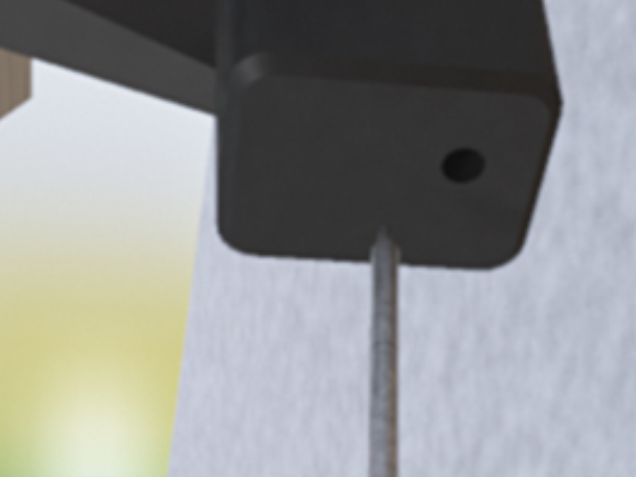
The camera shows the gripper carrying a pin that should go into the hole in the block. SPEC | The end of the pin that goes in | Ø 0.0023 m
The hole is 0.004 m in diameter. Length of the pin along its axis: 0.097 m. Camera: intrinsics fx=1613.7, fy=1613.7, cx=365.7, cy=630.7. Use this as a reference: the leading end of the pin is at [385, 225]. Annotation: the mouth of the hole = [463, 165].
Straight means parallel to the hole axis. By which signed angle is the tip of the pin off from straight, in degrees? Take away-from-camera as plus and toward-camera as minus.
+2°
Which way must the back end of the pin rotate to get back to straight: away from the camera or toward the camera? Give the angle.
Away from the camera, 2°
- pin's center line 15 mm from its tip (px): [384, 348]
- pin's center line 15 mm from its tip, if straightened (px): [396, 351]
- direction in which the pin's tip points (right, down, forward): [0.01, -0.81, 0.58]
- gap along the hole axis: 0.88 cm
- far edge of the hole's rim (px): [464, 182]
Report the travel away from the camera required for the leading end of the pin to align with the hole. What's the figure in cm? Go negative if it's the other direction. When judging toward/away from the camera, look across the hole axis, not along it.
0.20
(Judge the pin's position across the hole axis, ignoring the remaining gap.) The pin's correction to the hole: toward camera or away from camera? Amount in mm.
Away from camera, 2.0 mm.
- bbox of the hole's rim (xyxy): [441, 147, 485, 183]
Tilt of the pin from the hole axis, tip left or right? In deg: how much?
4 degrees right
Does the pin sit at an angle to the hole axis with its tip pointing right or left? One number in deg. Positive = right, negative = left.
4
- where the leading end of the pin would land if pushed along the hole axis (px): [379, 158]
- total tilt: 4 degrees
